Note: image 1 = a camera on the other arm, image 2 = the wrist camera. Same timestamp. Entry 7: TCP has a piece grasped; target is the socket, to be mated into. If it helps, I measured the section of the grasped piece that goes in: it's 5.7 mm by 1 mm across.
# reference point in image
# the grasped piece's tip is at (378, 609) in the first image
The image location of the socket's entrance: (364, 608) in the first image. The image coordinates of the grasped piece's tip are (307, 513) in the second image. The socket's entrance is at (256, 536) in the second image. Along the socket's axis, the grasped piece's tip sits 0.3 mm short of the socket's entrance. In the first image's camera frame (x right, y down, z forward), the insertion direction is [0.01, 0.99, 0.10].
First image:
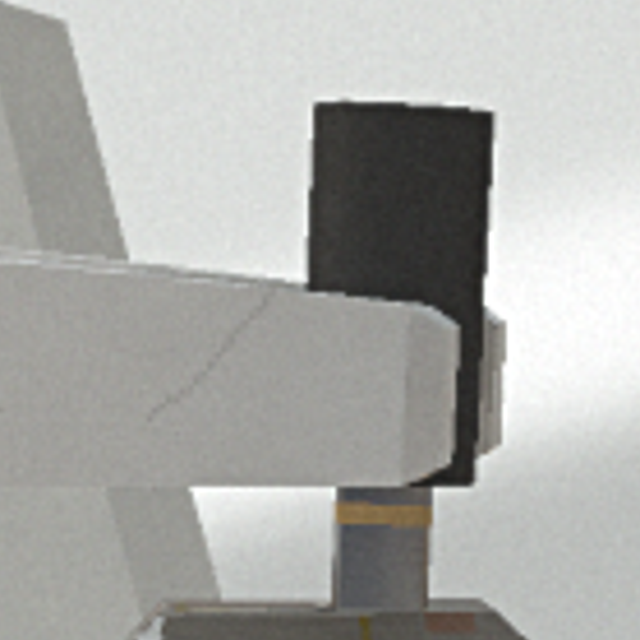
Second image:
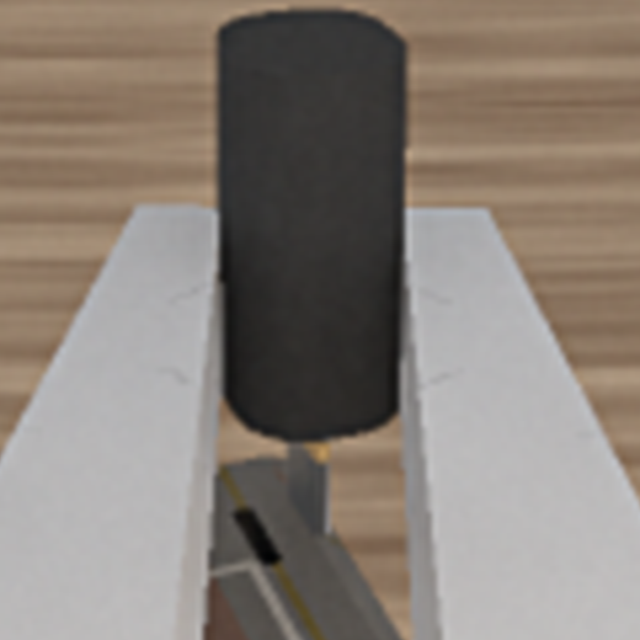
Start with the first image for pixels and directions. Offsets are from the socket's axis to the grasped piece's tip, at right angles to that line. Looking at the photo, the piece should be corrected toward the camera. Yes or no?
No

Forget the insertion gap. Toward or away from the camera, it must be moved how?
Away from the camera

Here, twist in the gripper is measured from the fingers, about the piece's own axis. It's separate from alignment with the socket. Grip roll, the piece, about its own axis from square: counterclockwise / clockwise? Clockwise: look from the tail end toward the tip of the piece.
counterclockwise

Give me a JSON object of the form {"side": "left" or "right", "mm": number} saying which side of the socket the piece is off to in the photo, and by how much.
{"side": "right", "mm": 0.9}

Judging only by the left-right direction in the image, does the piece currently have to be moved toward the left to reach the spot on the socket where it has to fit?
Yes

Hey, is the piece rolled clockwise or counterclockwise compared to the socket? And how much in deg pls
0°

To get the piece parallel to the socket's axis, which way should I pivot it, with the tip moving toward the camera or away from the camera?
toward

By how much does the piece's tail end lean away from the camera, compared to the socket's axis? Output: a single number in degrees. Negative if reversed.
-4

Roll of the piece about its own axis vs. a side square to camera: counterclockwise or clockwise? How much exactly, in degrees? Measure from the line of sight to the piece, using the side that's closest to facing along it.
counterclockwise, 5°

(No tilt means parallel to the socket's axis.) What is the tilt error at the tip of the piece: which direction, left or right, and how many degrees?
Left, 3°

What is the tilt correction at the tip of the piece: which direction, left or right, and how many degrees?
Right, 3°

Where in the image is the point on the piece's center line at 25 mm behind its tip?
(400, 180)

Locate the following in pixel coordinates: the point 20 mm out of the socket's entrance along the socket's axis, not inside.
(361, 275)

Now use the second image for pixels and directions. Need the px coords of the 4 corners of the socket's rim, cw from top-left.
(229, 511), (252, 506), (284, 562), (261, 567)

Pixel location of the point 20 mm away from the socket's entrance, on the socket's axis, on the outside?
(234, 232)

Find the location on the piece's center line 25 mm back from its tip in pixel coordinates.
(311, 112)

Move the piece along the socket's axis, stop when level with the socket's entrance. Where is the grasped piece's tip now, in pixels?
(308, 517)

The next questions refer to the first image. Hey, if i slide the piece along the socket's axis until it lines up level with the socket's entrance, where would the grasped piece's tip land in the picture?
(378, 613)
